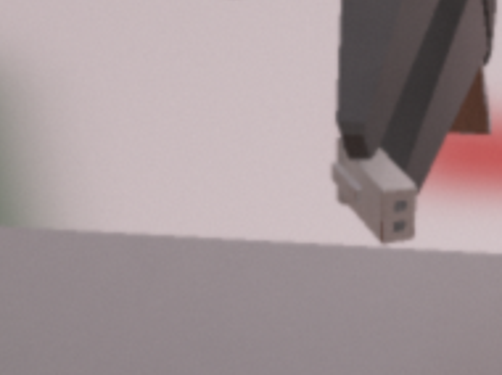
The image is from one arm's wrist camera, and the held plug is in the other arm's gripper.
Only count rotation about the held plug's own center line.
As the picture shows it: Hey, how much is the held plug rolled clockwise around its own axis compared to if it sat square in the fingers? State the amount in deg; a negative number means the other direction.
+17
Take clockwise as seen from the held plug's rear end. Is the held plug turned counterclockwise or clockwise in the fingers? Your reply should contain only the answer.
Counterclockwise
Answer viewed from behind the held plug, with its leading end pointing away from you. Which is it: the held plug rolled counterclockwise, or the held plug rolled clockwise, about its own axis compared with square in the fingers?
Counterclockwise
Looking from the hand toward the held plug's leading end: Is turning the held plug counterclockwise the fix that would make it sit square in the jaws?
No
